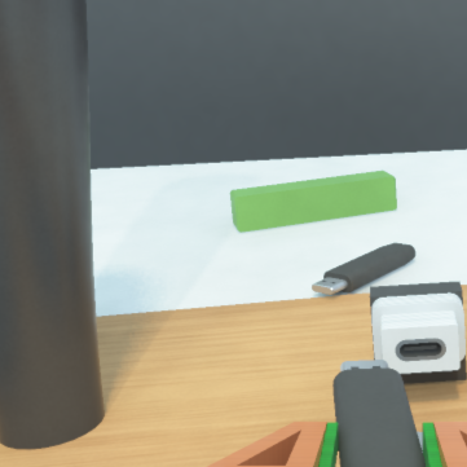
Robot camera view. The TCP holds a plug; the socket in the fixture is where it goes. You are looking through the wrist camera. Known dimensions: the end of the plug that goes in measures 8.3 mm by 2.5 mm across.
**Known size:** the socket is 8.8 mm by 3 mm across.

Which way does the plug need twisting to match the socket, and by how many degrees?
Counterclockwise, 3.9°

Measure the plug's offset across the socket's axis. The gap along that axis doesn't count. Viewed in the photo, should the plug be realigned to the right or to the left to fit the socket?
Right

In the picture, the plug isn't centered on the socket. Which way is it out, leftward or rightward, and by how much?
Leftward, 10.7 mm

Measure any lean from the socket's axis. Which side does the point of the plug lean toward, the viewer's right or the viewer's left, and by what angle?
The viewer's left, 5.3°

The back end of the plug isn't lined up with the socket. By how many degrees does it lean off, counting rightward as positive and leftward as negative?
+5.3°

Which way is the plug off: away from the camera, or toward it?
toward

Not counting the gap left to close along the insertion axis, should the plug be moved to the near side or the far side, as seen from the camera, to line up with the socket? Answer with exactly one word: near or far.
far

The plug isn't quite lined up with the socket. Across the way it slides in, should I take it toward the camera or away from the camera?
away
